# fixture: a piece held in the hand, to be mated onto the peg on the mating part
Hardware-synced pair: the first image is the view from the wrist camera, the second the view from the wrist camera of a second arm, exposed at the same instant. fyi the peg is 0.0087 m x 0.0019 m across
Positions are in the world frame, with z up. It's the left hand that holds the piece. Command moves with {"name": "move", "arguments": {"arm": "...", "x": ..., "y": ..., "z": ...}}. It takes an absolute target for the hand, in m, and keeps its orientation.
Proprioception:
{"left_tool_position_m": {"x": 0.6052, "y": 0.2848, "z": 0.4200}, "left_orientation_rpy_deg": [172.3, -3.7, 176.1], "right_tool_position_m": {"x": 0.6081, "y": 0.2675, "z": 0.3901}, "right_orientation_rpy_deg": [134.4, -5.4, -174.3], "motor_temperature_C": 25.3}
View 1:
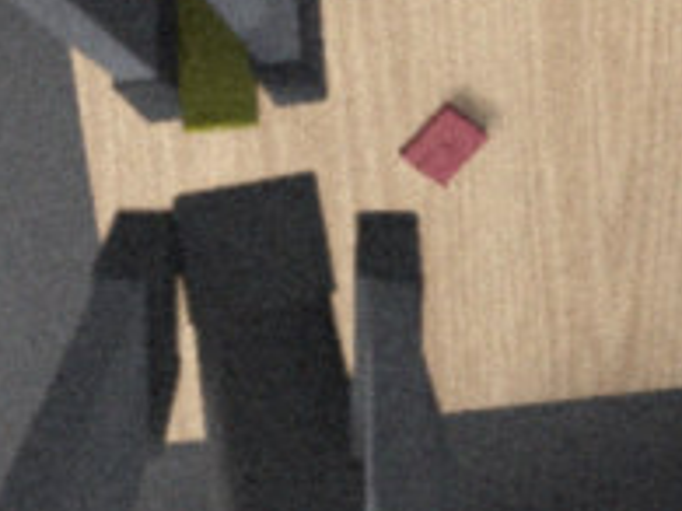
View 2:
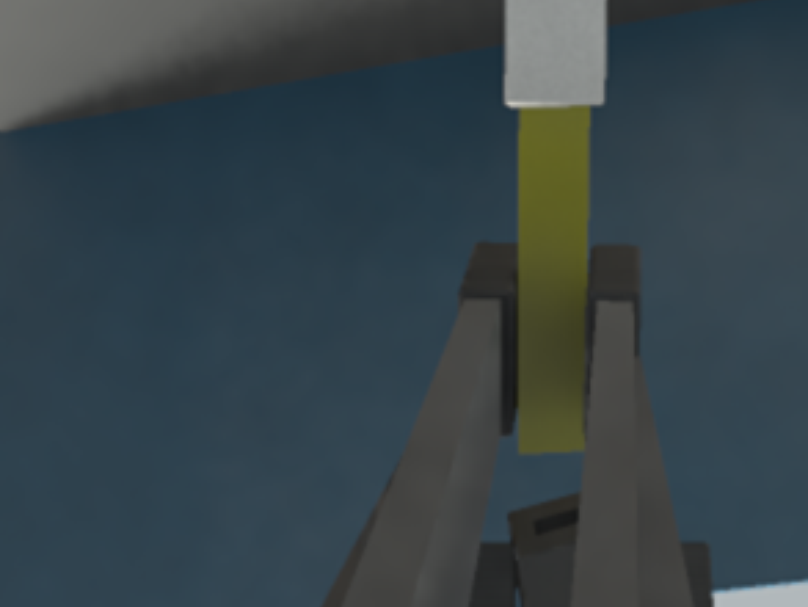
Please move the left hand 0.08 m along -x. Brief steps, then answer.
Now at {"x": 0.6052, "y": 0.2848, "z": 0.4200}
Move by {"x": -0.0800, "y": 0.0000, "z": 0.0000}
x: 0.6052 - 0.0800 = 0.5252
y: 0.2848 + 0.0000 = 0.2848
z: 0.4200 + 0.0000 = 0.4200
So: {"name": "move", "arguments": {"arm": "left", "x": 0.5252, "y": 0.2848, "z": 0.4200}}

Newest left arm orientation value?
[172.3, -3.7, 176.1]
